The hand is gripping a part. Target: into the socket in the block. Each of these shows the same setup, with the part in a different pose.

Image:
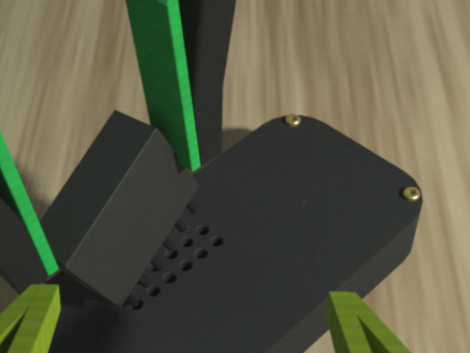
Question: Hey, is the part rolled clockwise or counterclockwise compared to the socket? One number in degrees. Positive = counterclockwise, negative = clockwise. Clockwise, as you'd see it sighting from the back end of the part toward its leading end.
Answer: 10

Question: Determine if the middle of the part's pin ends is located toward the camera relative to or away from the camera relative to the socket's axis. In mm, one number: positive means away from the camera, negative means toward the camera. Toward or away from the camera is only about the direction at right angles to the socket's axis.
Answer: -0.1

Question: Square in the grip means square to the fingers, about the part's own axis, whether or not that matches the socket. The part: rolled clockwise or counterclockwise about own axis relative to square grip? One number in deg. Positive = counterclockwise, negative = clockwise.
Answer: 10
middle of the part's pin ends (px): (156, 251)
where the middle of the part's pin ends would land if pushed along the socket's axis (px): (160, 268)

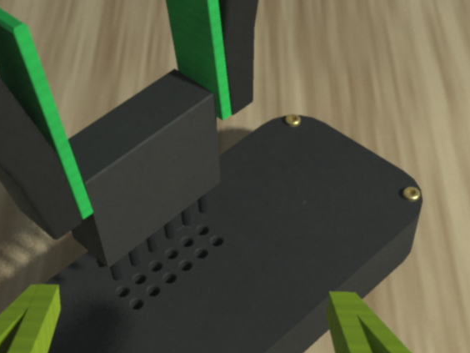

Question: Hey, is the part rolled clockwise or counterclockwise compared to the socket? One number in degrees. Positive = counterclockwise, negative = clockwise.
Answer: 2

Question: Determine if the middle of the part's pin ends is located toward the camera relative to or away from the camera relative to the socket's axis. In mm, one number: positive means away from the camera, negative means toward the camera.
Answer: -2.1

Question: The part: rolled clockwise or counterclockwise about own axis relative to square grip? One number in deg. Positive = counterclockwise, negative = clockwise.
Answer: 2
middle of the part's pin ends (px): (153, 236)
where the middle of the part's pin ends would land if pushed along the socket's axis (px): (162, 274)

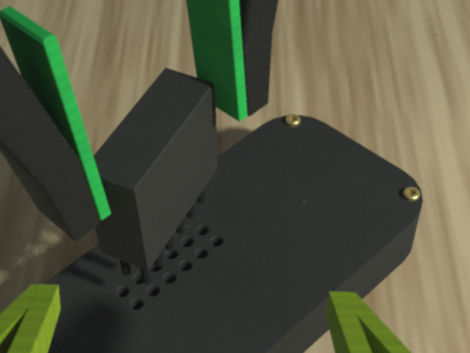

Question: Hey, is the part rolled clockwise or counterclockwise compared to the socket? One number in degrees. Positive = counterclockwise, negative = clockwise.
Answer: 20

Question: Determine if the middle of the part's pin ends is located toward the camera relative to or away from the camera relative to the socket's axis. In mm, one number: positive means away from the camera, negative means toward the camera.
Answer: 0.2

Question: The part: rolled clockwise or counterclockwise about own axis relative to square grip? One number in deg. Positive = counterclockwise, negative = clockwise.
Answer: 20
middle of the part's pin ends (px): (165, 234)
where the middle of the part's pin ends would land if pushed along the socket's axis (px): (171, 264)

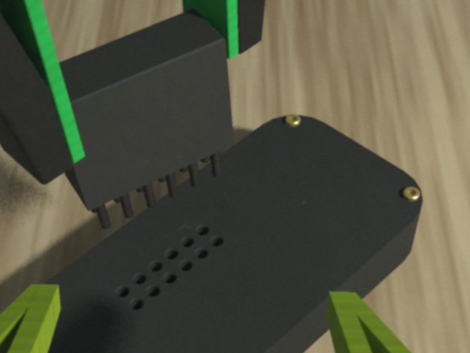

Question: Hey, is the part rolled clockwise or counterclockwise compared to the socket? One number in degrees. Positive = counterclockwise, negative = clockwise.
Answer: -14

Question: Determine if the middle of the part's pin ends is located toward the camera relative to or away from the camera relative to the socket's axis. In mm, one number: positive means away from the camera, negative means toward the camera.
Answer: -2.1

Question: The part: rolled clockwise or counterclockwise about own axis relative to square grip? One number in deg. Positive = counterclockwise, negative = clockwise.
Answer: -14
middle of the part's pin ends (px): (156, 191)
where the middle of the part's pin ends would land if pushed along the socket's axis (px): (173, 272)

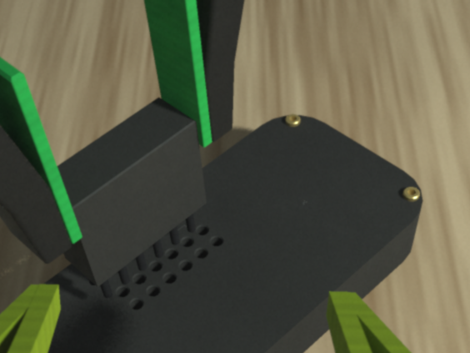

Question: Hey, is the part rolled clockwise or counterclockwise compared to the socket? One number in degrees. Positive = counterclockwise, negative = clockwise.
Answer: 1

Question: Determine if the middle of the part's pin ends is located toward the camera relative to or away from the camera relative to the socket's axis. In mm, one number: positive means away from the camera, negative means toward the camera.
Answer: -0.3

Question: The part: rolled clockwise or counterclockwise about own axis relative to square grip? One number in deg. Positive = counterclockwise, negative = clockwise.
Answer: 0
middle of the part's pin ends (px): (143, 255)
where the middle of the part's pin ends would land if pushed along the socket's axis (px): (147, 271)

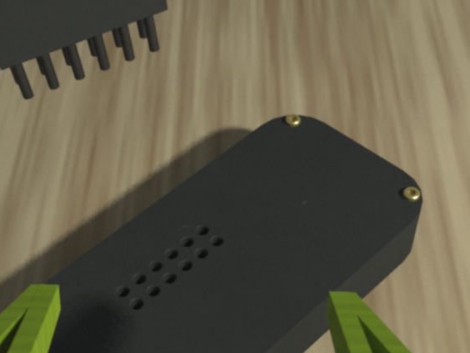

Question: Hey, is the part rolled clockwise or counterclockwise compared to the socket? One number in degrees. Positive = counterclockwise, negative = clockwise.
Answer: -18

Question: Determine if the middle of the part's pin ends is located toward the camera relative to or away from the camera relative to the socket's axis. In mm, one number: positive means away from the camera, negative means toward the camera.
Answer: 11.9
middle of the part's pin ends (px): (88, 65)
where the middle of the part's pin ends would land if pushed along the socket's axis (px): (132, 235)

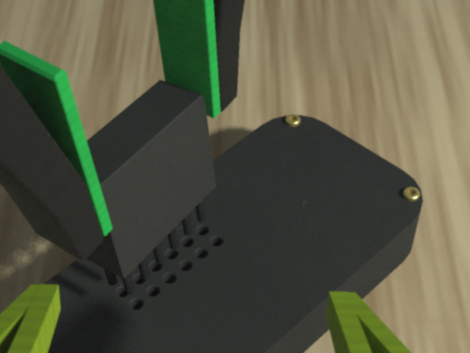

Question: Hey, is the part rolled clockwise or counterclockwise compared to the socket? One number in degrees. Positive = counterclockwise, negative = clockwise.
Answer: 11

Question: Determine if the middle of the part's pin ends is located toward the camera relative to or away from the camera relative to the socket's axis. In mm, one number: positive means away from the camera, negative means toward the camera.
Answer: -3.1

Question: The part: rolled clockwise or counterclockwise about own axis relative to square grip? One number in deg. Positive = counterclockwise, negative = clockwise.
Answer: 0
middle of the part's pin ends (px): (158, 249)
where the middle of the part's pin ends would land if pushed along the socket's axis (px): (164, 277)

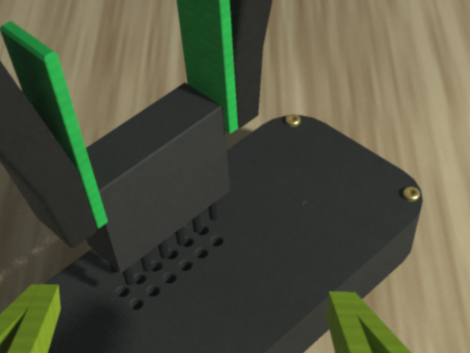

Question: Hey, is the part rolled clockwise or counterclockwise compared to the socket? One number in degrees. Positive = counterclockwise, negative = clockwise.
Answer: 0

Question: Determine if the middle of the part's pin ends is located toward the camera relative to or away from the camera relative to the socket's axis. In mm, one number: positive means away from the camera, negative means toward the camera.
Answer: 0.0

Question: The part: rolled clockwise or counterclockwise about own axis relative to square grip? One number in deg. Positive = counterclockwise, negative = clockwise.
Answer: 0
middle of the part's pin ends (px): (165, 242)
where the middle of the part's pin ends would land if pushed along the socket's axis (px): (170, 265)
